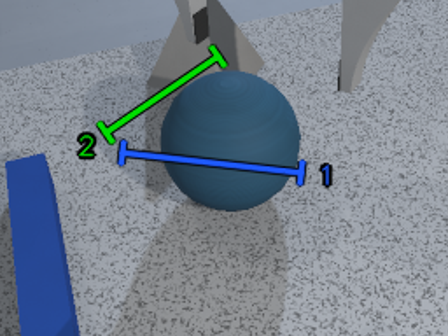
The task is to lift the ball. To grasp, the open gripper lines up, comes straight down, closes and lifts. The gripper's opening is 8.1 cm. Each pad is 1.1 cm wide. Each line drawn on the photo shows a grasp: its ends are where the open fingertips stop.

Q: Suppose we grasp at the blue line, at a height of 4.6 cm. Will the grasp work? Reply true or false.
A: false
